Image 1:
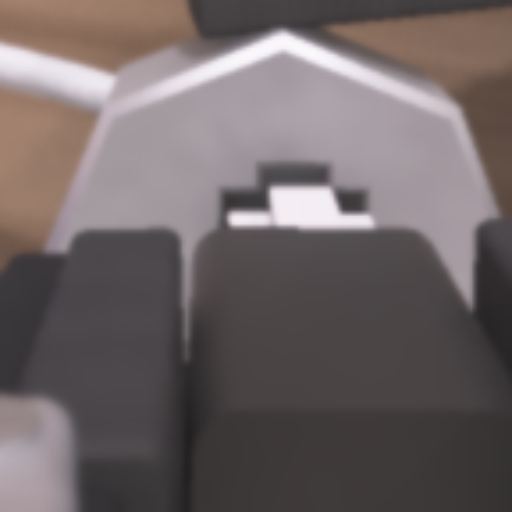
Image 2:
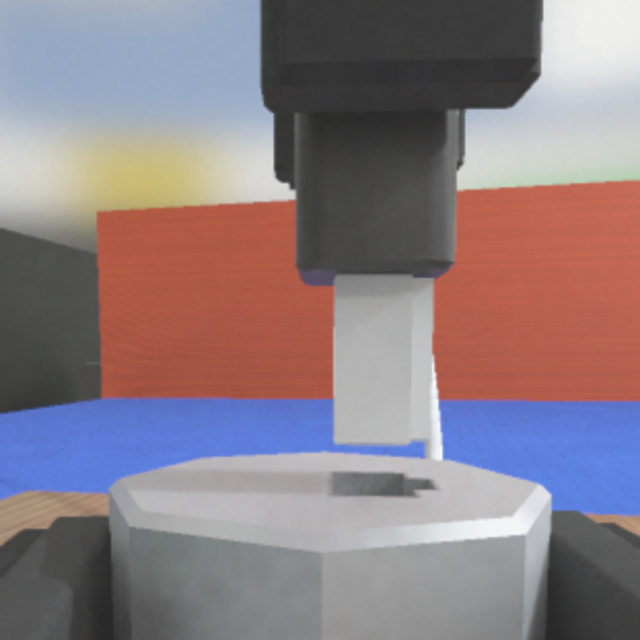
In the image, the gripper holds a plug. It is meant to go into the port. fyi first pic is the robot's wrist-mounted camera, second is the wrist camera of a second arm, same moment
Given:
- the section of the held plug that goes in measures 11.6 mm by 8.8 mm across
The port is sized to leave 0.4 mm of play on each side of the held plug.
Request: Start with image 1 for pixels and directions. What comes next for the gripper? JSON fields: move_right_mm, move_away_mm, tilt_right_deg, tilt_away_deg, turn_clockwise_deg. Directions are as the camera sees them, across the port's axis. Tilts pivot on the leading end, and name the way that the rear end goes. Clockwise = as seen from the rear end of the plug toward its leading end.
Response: {"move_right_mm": -0.1, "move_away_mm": -0.3, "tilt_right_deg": 0, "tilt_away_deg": 0, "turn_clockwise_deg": 0}
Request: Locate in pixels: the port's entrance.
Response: (293, 232)
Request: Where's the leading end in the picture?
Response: (298, 251)
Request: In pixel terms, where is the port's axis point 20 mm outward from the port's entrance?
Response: (311, 313)
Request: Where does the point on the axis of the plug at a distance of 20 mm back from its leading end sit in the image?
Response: (318, 340)
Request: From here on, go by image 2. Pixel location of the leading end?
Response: (368, 437)
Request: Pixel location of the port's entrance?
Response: (370, 483)
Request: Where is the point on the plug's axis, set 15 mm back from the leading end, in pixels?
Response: (370, 278)
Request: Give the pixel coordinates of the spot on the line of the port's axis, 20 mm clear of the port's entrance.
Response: (373, 272)
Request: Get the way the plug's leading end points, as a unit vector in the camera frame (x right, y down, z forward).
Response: [0.00, 1.00, 0.10]
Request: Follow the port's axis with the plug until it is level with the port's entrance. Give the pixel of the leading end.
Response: (367, 483)
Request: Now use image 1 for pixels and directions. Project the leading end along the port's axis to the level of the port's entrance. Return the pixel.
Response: (294, 235)
